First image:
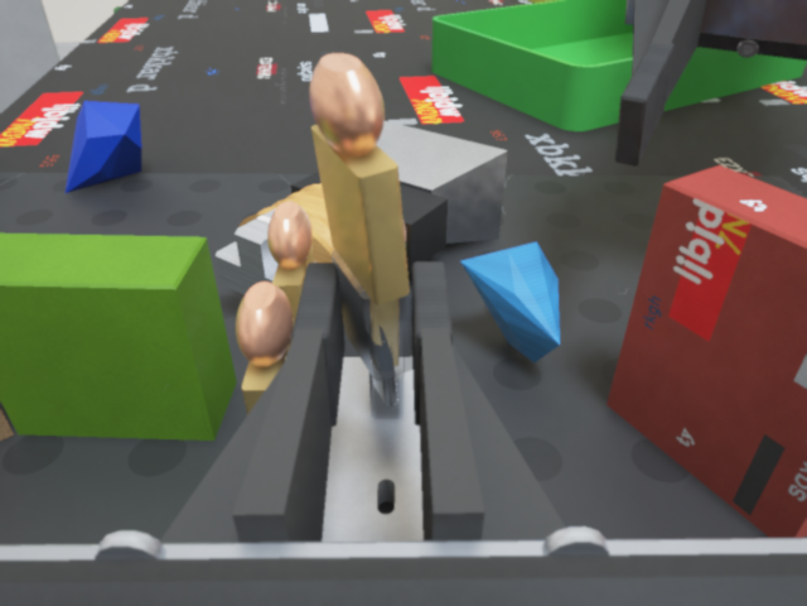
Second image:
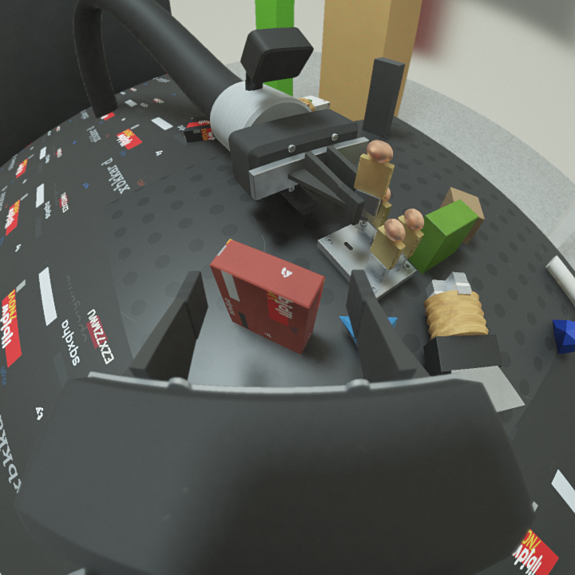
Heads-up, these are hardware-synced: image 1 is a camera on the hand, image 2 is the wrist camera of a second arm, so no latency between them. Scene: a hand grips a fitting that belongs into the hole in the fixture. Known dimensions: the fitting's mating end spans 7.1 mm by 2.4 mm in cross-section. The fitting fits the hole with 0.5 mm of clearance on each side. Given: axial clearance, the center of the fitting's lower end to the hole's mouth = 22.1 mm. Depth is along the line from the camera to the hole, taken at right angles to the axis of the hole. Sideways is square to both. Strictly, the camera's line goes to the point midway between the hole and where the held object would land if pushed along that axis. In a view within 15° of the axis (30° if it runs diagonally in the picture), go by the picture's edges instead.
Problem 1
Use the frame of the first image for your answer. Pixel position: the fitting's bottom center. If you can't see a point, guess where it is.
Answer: (385, 392)
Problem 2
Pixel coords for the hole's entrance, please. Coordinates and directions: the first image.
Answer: (386, 496)
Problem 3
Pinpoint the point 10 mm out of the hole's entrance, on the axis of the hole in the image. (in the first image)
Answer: (385, 461)
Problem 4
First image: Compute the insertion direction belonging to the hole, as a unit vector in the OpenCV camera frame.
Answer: [0.00, 0.81, 0.58]
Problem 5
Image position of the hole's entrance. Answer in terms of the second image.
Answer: (348, 246)
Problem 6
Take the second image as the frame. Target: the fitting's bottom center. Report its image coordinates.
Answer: (359, 228)
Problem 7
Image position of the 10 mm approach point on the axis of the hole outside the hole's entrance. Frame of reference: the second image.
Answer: (351, 236)
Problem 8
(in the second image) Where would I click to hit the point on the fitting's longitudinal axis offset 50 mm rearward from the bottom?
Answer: (378, 155)
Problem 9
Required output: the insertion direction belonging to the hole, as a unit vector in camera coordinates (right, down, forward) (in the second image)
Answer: [-0.01, 0.52, 0.85]
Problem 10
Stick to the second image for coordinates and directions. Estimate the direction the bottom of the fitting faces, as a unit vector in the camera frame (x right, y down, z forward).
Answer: [-0.03, 0.60, 0.80]
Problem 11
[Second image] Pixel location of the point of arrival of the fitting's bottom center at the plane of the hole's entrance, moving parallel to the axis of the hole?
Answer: (352, 251)
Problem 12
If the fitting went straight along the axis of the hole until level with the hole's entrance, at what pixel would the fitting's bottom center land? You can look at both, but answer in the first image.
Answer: (387, 475)
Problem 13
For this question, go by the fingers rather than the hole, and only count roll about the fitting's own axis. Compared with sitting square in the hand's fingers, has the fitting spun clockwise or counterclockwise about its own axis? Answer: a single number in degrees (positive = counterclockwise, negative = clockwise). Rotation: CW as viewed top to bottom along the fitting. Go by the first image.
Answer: 25
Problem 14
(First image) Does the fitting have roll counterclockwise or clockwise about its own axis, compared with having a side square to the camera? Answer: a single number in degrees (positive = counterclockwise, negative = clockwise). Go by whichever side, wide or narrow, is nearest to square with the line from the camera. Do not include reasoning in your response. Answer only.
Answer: 19
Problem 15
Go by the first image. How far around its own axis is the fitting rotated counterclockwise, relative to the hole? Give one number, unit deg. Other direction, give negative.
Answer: 25
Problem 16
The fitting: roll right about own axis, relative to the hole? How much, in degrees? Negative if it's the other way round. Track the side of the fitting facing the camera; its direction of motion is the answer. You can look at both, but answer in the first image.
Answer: 25
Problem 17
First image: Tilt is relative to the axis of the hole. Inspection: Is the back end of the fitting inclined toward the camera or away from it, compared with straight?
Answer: The back end is inclined 4° toward the camera.
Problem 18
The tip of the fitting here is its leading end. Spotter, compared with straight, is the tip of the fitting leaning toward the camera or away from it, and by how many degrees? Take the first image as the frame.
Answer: Away from the camera, 4°
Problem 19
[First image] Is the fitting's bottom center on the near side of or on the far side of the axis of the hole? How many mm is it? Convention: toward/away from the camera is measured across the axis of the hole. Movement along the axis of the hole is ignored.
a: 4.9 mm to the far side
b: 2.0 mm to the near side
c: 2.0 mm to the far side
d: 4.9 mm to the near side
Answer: a
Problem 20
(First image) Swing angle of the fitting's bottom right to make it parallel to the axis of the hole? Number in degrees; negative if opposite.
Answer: -4
